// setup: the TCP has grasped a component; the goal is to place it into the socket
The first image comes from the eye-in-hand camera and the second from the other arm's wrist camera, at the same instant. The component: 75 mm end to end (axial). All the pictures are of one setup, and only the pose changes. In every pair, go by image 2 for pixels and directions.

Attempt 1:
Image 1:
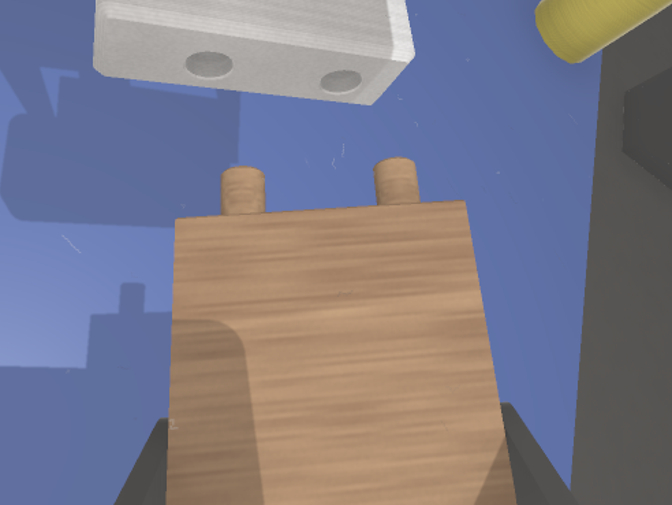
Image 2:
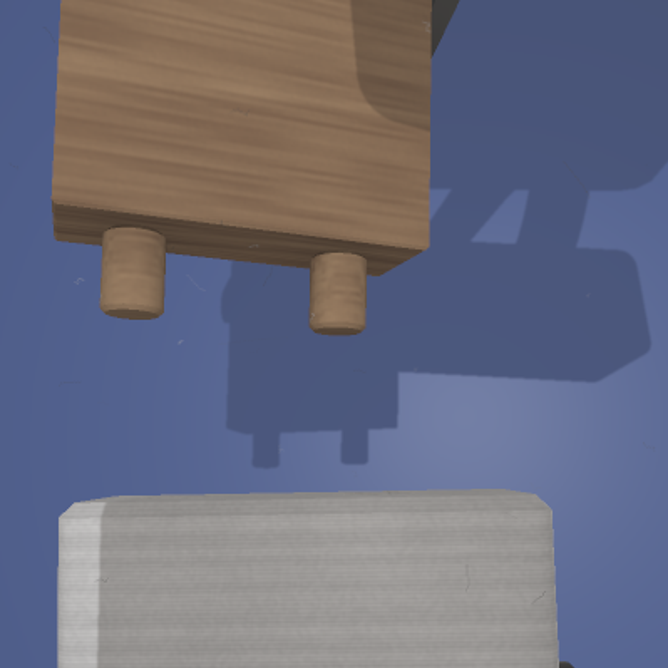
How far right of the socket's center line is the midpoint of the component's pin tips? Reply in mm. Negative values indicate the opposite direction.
-5.0
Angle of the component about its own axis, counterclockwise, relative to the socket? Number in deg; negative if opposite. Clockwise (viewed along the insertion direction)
+21
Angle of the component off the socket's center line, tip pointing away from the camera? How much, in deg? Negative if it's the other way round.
0
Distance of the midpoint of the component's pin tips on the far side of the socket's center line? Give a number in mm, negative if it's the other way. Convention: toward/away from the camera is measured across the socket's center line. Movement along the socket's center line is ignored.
-5.3
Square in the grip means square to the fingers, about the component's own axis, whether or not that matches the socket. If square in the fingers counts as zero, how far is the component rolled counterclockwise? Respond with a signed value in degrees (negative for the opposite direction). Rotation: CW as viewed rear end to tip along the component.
0
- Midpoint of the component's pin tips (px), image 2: (239,323)
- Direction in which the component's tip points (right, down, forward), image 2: [-0.02, 1.00, -0.07]
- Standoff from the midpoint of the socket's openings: 24.0 mm

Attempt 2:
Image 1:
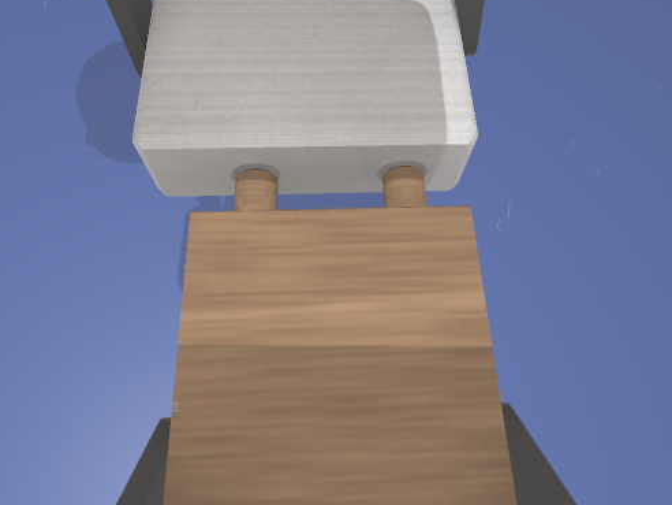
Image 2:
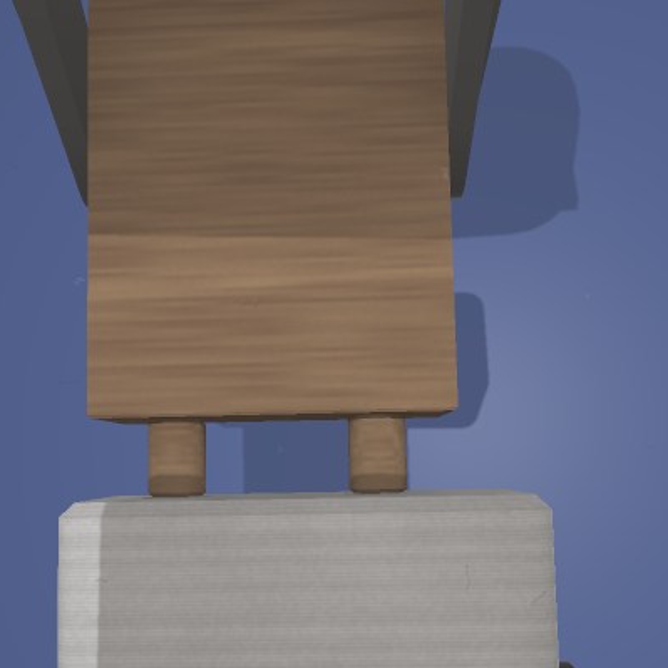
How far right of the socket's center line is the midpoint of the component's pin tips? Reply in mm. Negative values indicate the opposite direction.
0.0
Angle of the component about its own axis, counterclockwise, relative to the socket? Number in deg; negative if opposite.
0
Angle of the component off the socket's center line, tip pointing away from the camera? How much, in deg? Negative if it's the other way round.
0
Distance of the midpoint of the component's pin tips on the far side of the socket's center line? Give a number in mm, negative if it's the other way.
0.0
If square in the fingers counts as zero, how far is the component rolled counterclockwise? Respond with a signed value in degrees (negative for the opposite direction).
0
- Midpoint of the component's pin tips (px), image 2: (277,494)
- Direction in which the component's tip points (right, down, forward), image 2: [0.02, 1.00, -0.07]
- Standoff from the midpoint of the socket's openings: 0.1 mm

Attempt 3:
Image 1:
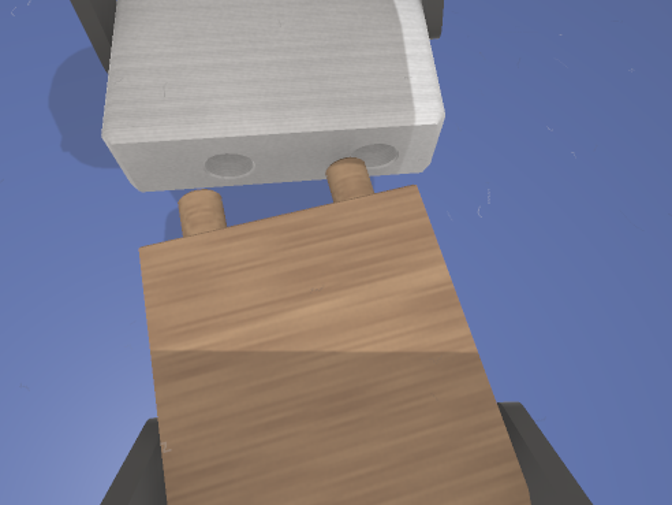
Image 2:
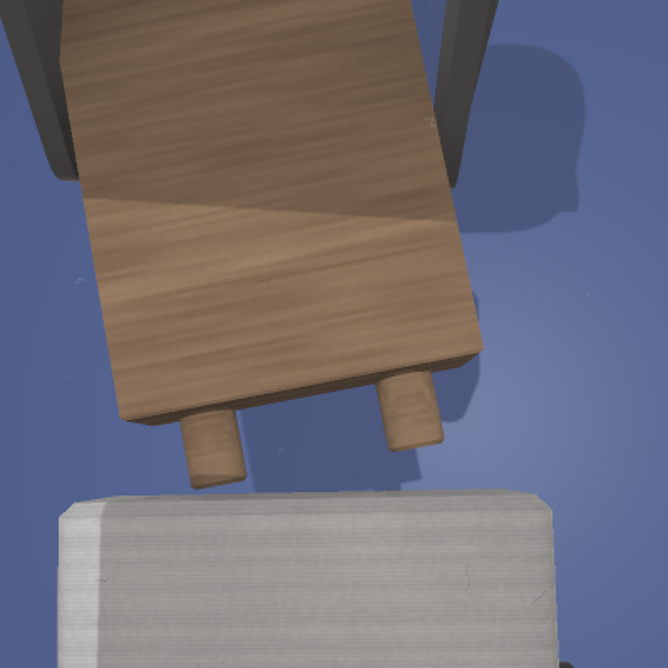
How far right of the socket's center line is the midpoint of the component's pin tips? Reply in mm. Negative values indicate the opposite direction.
+6.0
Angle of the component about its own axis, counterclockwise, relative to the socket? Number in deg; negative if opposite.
0
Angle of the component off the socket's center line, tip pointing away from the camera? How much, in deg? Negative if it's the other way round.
0
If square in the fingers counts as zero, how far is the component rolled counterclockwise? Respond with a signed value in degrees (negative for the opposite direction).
0
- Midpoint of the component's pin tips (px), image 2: (318,466)
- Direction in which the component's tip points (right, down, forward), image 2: [0.19, 0.98, -0.08]
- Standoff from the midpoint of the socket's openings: 4.0 mm

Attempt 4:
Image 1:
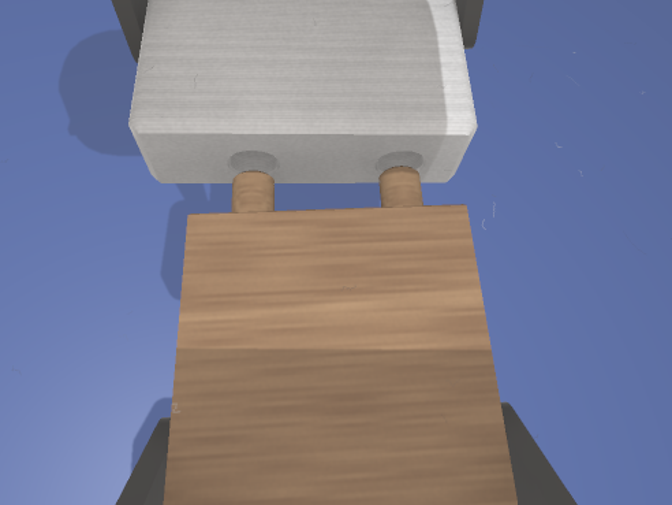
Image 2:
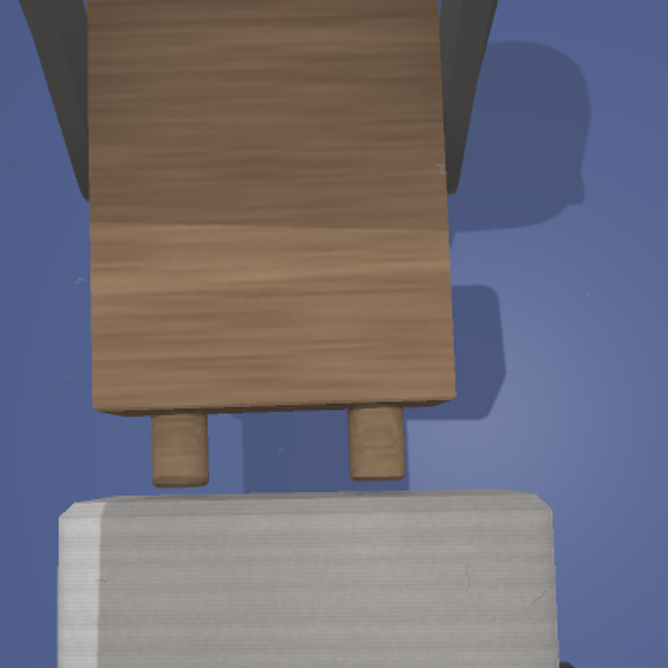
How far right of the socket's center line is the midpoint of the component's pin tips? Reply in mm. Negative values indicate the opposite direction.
+0.3
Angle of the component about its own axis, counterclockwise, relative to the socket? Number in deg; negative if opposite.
+2
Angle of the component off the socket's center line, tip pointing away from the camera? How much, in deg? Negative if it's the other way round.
+1
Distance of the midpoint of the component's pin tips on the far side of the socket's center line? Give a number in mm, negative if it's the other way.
+2.3
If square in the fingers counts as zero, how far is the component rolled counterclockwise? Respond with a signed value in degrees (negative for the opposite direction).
0
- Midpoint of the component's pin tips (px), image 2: (279,483)
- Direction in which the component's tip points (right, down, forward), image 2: [0.03, 1.00, -0.06]
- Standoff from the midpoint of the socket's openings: 1.6 mm

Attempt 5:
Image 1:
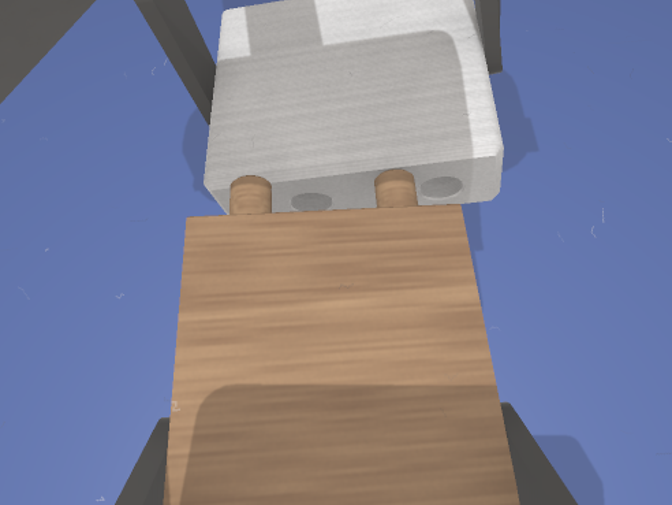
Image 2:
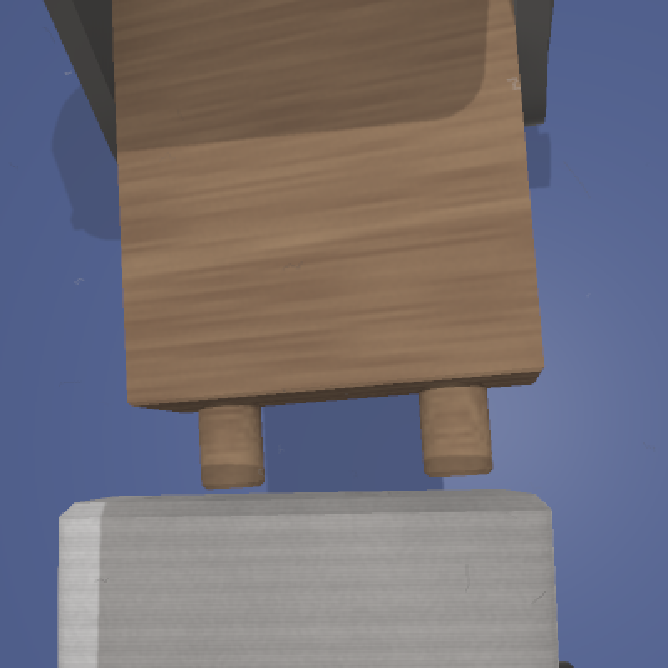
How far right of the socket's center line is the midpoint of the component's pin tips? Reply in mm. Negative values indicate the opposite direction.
+8.7
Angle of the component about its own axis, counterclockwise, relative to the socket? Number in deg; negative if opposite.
-12
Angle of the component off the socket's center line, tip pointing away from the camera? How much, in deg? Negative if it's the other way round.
0
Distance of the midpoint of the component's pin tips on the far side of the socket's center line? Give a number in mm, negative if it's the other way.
-12.9
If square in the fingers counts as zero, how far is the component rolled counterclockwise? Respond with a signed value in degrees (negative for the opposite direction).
0
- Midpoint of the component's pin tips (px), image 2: (341,481)
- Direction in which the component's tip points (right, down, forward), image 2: [0.06, 1.00, -0.08]
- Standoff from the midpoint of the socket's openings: 2.1 mm
